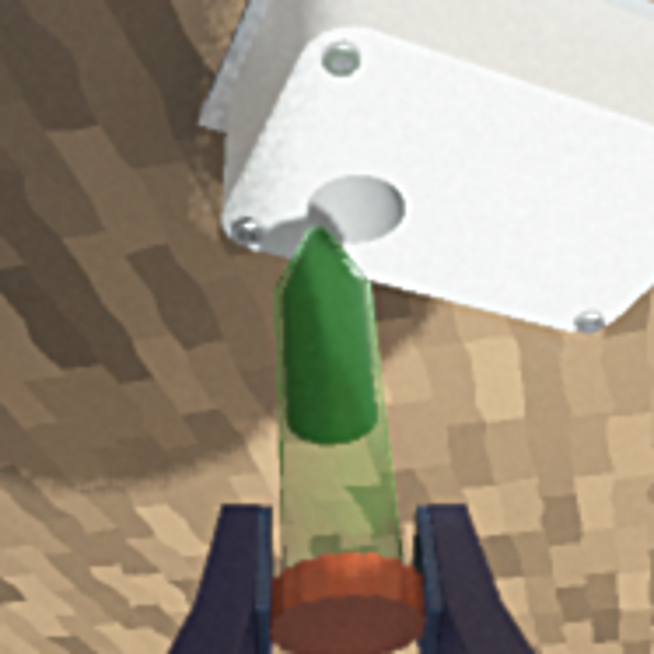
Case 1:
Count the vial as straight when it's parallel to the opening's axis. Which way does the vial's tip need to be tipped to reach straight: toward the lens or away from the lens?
Toward the lens, by 4°.
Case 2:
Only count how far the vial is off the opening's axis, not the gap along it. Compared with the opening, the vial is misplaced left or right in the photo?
Left
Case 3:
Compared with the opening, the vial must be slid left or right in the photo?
Right
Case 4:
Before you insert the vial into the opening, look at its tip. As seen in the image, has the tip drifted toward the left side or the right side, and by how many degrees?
The left side, 2 degrees
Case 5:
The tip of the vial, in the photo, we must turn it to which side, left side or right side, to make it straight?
right
